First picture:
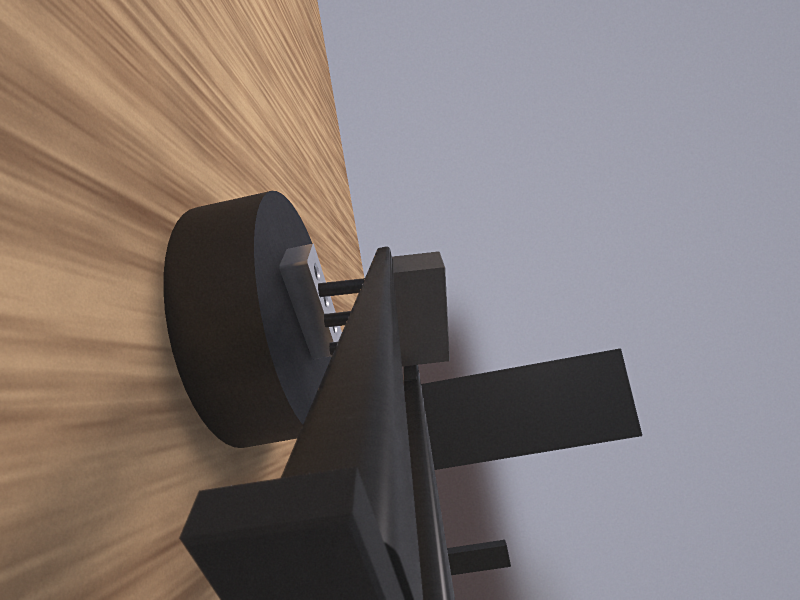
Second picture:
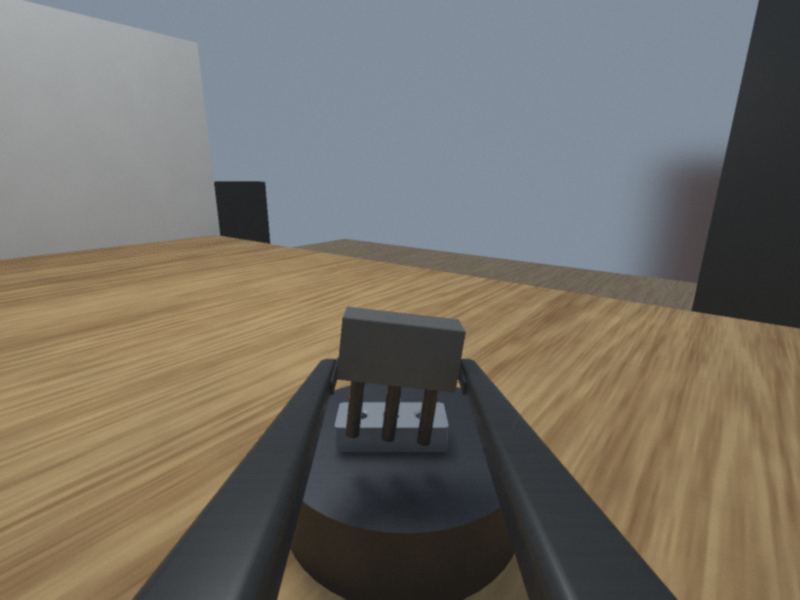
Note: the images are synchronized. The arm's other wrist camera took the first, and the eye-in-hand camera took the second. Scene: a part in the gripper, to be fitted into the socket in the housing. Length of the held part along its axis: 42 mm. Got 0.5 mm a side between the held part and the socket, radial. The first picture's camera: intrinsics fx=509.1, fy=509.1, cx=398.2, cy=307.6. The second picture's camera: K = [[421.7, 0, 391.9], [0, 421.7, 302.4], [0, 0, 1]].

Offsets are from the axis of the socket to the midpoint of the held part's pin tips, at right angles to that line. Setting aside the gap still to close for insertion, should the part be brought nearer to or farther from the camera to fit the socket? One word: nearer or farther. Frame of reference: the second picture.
farther
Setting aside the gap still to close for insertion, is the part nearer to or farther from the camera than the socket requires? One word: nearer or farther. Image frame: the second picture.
nearer
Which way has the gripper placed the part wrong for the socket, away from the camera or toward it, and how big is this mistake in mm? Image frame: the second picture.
Toward the camera, 17.7 mm.
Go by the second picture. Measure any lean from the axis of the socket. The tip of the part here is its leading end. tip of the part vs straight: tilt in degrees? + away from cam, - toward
-3°
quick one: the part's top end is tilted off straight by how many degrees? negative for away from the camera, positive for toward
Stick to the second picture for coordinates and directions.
-3°
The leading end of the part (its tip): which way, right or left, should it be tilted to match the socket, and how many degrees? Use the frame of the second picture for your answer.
Right, 7°
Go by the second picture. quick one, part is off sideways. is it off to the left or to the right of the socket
to the left
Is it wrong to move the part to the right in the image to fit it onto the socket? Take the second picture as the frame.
No
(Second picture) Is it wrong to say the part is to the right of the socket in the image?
Yes
